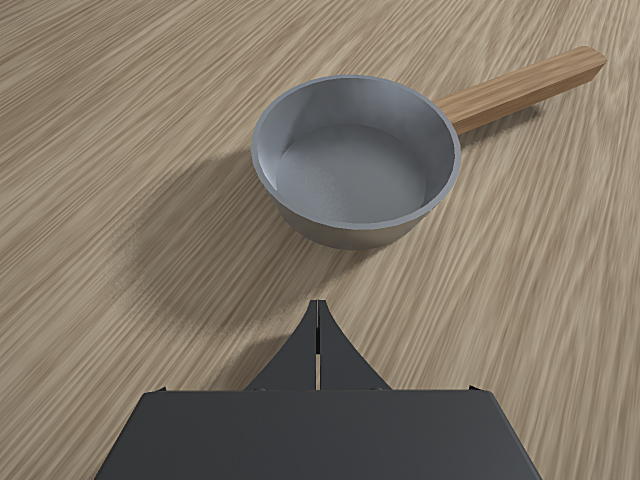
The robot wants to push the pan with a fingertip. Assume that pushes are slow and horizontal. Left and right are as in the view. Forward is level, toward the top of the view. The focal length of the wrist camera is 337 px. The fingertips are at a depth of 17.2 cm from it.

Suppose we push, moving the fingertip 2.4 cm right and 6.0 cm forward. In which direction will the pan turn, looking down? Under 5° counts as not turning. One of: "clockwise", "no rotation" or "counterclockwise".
no rotation

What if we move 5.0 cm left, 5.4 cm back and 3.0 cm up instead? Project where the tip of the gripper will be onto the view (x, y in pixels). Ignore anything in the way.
[176, 435]
